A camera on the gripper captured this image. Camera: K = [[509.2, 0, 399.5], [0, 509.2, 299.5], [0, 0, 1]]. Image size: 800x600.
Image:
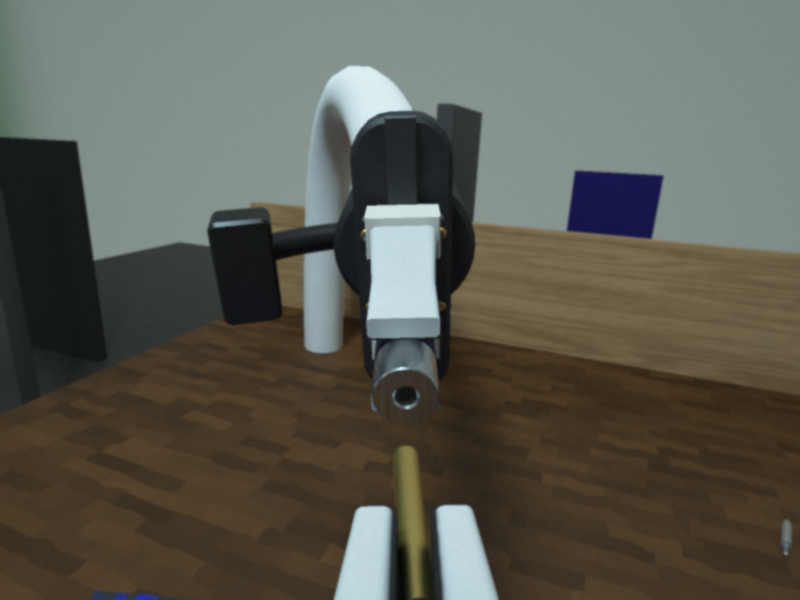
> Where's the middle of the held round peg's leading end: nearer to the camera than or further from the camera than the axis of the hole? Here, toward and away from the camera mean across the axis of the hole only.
nearer

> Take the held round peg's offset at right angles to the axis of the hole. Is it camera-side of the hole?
Yes.

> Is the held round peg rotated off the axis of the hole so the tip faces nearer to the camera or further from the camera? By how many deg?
0°

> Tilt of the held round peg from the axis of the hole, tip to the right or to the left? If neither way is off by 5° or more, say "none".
none

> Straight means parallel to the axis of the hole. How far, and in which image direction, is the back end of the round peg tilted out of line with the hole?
3° to the right

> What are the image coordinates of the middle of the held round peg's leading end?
[405, 455]

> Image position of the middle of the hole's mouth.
[405, 397]

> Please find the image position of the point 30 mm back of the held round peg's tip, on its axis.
[415, 577]

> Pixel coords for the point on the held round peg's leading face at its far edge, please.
[405, 465]

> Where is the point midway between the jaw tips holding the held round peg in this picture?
[415, 557]

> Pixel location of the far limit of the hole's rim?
[405, 407]

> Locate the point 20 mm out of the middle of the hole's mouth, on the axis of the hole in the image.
[406, 445]

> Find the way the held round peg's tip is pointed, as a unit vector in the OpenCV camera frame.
[-0.05, -0.39, 0.92]

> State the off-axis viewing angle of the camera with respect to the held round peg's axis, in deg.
40°

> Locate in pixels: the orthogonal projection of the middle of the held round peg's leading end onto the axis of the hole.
[406, 466]

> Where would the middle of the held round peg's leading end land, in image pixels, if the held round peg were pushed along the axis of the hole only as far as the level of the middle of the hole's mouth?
[405, 388]
